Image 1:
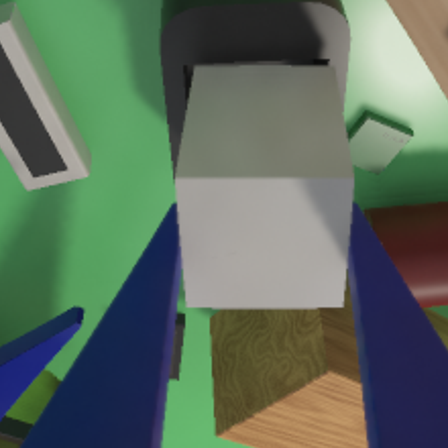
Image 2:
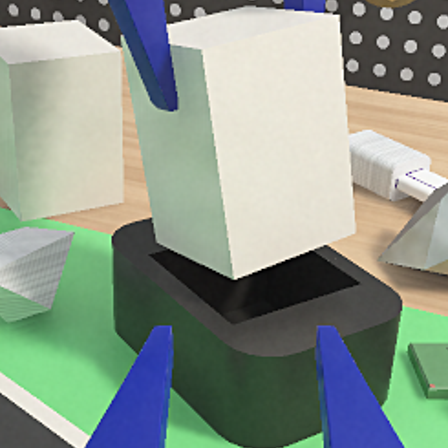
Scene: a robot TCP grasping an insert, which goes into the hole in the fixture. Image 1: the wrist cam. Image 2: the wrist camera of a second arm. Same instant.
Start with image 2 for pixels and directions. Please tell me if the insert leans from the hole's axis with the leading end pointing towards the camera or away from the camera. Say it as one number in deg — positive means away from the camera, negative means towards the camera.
-6
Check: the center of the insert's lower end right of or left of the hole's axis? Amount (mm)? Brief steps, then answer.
Leading end at (254, 237), hole at (253, 268)
Gap along the axis ≈ 6.9 mm
Pushed straight in, it lands at (252, 262)
Its miss has a component of 1.4 px left
Scale that way ≈ 4.0 px/mm
Offset = 1.4 / 4.0 = 0.4 mm
=> Left, 0.4 mm
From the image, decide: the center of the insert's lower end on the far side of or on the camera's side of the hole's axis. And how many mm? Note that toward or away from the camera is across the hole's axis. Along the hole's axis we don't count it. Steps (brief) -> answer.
Image 2: leading end at (254, 237), hole at (253, 268)
Image 1: leading end at (264, 125), hole at (256, 117)
Let g be the gap along the axis, d the offset away from image 2's camera, and s the offset to the right in image 2
s ≈ -0.3 mm
In image 2 it looks 7.6 mm out along the axis: 0.87 g + 0.48 d = 7.6
In image 1 it looks 2.5 mm out along the axis: 0.65 g - 0.57 d + 0.5 s = 2.5
Solving: g = 6.9 mm, d = 3.3 mm
=> Far side, 3.3 mm
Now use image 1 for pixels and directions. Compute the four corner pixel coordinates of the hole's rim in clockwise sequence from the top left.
(183, 65), (329, 58), (320, 163), (191, 169)
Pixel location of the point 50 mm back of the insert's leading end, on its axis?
(264, 244)
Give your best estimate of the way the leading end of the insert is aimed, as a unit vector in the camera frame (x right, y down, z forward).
[0.00, -0.61, 0.79]
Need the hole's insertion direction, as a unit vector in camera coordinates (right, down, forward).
[-0.08, -0.75, 0.66]
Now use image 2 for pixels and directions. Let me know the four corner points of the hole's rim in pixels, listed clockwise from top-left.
(148, 254), (271, 222), (361, 283), (232, 325)
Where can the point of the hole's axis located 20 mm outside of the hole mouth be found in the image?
(258, 195)
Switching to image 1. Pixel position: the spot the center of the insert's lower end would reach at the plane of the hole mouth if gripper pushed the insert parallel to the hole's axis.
(262, 109)
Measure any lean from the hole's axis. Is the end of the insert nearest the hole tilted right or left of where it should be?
right
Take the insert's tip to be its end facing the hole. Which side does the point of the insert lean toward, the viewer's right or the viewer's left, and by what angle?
The viewer's right, 4°
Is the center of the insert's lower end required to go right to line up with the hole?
No
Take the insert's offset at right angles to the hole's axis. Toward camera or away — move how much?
2.6 mm away from the camera.
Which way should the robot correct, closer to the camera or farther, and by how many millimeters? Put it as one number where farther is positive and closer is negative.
+2.6 mm
